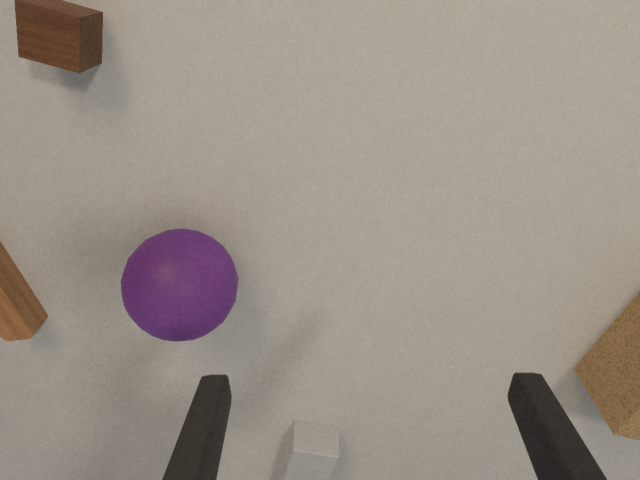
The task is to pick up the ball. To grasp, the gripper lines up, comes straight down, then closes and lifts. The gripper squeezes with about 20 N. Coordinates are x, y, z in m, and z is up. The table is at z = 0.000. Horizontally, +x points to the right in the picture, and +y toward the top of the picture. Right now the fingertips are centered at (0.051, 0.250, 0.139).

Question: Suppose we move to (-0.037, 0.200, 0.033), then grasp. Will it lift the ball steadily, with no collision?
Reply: Yes

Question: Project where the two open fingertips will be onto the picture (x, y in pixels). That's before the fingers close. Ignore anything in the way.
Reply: (109, 288) and (251, 287)

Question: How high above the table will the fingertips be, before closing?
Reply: 0.033 m
